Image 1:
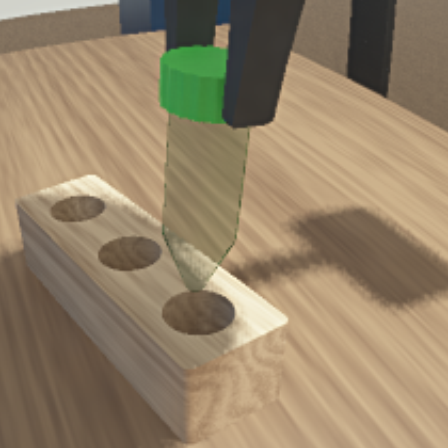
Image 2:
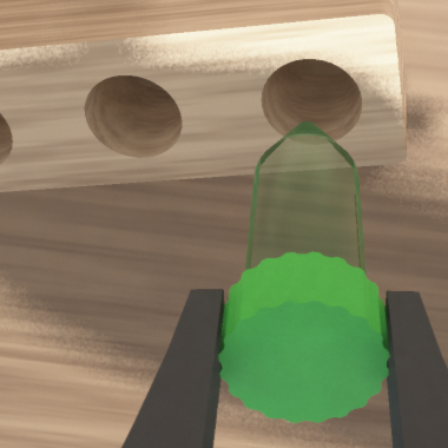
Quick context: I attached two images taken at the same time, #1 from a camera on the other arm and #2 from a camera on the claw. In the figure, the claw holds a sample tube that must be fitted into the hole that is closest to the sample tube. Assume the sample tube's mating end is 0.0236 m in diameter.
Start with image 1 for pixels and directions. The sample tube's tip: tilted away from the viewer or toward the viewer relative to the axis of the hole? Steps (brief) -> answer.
If it were straight, the sample tube would be seen about 54° from end-on
It's seen about 52° from end-on
Its tail end leans 54 - 52 = 2° toward the viewer, so its tip points away from the viewer
Answer: away
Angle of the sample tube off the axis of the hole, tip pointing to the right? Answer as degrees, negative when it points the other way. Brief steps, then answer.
Tip at (194, 286)
50 mm back along its center line: (206, 151)
If it were straight, that would be at (192, 148)
The difference has a component of 14.2 px to the right
At about 3.41 px/mm, that's 14.2 / 3.41 = 4.2 mm
Its tail end leans asin(4.2 / 50) = 5° that way, so its tip points to the left
Answer: -5
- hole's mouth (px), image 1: (198, 311)
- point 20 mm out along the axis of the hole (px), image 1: (198, 263)
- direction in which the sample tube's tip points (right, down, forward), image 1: [-0.05, 0.78, 0.63]
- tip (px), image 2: (306, 131)
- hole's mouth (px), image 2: (311, 103)
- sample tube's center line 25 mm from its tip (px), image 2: (306, 189)
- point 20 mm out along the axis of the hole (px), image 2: (305, 148)
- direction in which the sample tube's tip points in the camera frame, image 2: [0.00, -0.56, 0.83]
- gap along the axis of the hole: 11.0 mm
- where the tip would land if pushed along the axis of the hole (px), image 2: (310, 107)
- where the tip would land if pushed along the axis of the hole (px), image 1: (194, 312)
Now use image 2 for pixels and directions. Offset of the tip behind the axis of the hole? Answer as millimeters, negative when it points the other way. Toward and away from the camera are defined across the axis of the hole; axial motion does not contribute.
+1.4
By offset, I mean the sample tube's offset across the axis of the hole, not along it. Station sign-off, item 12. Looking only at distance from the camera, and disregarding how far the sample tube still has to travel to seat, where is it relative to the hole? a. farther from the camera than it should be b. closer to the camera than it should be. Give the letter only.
a
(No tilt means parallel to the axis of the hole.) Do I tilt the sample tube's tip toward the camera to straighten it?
Yes.
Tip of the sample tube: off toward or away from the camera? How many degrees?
Away, 4°
